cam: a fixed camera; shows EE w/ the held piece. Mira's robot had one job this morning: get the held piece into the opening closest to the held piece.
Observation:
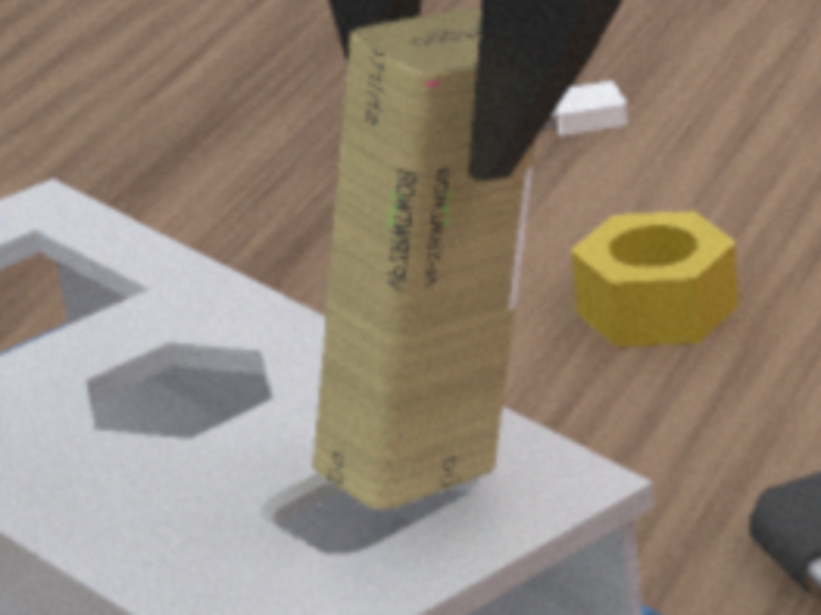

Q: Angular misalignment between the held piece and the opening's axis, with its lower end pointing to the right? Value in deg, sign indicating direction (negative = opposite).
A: -11.7

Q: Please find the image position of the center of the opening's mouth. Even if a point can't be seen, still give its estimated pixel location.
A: (370, 494)

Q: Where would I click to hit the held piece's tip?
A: (404, 467)

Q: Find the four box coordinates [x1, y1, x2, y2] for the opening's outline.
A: [259, 436, 480, 555]

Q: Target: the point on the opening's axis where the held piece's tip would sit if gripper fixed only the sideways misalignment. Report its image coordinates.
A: (366, 460)

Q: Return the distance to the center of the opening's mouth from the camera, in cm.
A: 54.1 cm

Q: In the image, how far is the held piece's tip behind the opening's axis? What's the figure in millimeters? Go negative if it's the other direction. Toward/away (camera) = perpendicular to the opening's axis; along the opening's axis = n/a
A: -4

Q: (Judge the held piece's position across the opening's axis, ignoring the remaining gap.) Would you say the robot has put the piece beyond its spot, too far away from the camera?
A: No

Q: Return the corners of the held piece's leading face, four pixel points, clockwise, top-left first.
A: (306, 465), (430, 424), (500, 470), (377, 513)

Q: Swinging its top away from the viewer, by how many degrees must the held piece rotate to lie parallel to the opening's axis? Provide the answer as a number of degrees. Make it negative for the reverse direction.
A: -1.0
